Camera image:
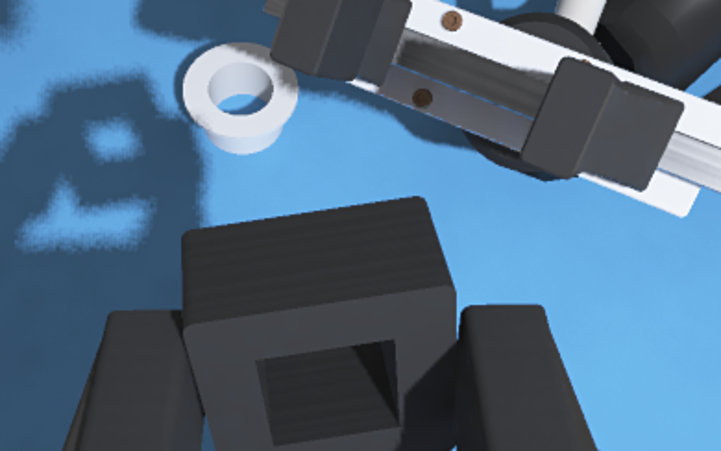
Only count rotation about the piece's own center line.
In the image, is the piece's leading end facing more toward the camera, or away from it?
away
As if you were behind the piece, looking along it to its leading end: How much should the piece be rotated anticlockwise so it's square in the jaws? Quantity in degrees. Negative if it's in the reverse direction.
-5
